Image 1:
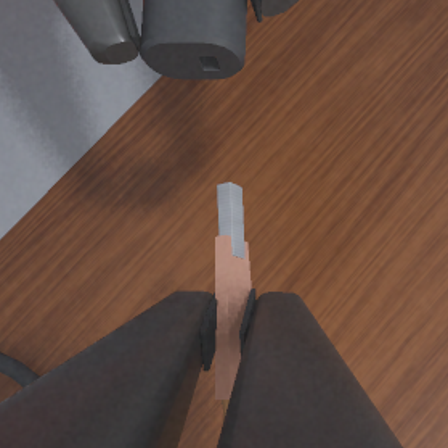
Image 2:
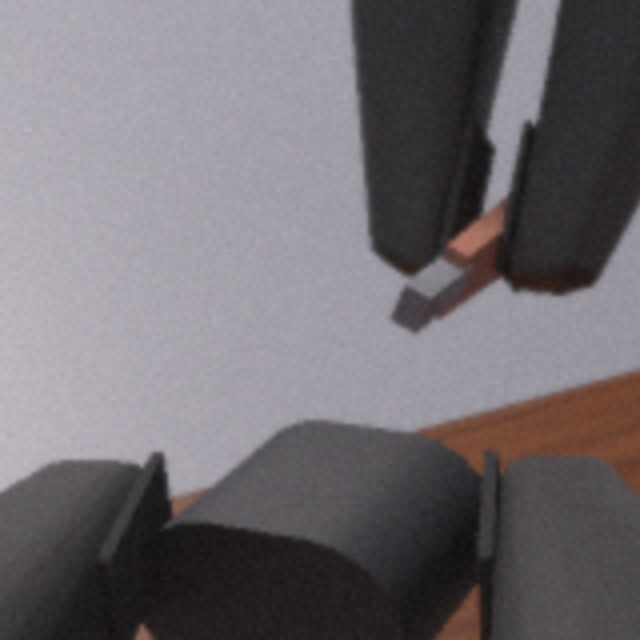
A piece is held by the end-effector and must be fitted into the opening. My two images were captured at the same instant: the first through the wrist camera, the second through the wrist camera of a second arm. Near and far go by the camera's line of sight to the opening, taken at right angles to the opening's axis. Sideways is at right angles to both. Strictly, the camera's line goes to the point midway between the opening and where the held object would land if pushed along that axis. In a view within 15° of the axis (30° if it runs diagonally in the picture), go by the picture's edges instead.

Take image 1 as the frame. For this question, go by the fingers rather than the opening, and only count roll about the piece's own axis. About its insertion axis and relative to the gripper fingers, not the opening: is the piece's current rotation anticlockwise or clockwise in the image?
anticlockwise

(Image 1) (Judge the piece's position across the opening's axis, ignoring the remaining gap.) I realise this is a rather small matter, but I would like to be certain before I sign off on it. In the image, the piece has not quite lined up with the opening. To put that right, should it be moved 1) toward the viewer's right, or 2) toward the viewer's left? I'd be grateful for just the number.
2

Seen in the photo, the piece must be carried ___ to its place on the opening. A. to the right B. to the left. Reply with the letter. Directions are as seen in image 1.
B

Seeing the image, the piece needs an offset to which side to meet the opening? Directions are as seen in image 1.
The left

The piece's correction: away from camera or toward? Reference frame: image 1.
Away from the camera.

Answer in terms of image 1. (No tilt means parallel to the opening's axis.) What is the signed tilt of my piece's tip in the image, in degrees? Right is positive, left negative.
-4.8°

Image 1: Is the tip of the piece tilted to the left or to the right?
The tip is tilted to the left.

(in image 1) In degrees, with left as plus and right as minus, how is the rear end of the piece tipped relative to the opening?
-4.8°

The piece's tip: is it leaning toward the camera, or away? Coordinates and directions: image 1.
toward

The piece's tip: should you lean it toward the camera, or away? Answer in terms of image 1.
away

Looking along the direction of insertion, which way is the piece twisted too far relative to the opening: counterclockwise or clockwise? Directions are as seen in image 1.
counterclockwise

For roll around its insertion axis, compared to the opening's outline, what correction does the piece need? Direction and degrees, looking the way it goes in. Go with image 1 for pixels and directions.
Clockwise 24.7°
